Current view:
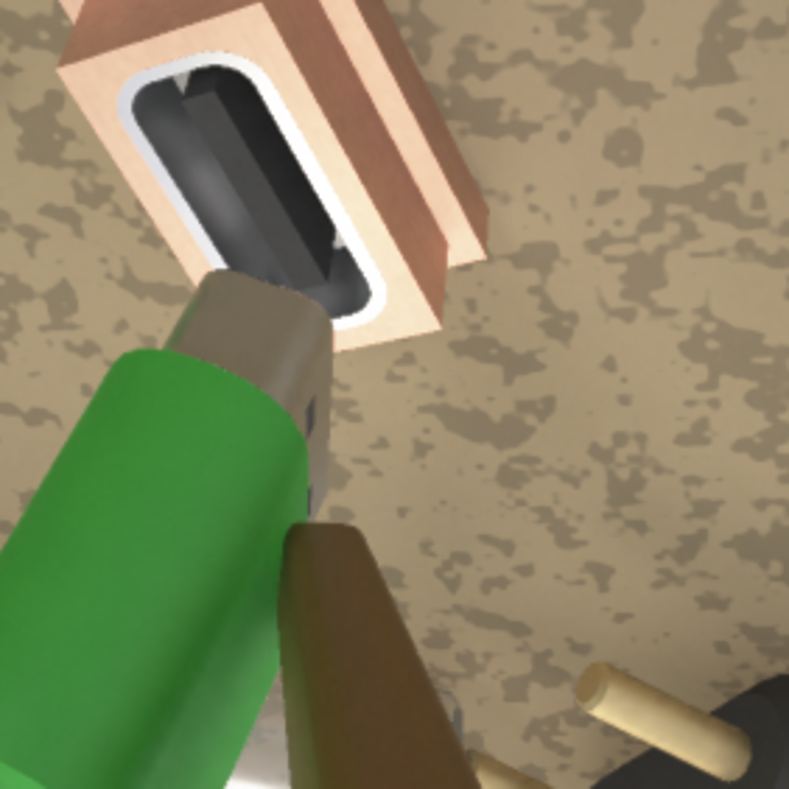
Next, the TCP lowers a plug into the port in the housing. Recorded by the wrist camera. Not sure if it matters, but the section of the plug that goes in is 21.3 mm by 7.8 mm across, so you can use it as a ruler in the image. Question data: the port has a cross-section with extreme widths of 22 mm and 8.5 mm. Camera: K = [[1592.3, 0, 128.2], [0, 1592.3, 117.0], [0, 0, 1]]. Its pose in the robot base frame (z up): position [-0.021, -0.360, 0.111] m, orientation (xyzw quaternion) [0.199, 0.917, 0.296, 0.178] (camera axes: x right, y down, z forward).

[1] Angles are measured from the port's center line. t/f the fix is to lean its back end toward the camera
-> true
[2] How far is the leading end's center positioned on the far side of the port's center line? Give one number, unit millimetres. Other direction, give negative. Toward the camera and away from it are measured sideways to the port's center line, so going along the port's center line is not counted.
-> 1.7
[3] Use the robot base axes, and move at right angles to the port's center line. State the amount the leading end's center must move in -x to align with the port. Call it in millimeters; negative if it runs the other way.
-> -1.6
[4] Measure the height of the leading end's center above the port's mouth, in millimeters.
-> 13.7 mm
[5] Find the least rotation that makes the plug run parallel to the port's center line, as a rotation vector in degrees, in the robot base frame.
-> [1, -17, 0]
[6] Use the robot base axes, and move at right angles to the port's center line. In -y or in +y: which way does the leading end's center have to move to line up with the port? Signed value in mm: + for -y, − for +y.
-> 3.2
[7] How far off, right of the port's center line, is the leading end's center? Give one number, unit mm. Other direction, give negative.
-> 3.1
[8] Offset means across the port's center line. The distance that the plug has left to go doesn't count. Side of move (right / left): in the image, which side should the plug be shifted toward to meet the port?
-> Left
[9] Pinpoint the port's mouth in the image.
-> (255, 203)
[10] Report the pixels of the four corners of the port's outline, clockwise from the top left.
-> (117, 92), (238, 54), (384, 308), (269, 333)
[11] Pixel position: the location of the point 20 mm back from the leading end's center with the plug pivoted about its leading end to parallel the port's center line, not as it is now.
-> (210, 697)
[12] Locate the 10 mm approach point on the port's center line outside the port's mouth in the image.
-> (230, 313)
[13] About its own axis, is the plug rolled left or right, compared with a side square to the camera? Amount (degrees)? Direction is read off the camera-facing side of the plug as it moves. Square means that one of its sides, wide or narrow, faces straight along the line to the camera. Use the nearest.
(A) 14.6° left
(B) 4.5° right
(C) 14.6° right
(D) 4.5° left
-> A
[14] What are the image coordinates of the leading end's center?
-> (269, 390)
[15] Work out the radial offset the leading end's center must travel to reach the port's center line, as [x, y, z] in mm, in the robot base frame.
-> [1.6, -3.2, 0.0]
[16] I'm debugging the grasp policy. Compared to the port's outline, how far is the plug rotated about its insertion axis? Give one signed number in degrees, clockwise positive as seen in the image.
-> 28.0°
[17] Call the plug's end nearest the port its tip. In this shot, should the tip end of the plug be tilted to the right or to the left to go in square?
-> It should be tilted to the left.
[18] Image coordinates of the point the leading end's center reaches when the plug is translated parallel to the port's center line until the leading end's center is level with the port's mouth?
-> (299, 233)
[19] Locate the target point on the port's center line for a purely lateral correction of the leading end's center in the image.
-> (219, 359)
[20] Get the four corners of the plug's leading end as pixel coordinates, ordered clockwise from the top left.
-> (202, 255), (338, 303), (327, 508), (212, 461)
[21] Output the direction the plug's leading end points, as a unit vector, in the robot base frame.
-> [-0.30, -0.01, -0.95]
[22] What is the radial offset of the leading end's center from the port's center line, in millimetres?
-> 3.6 mm
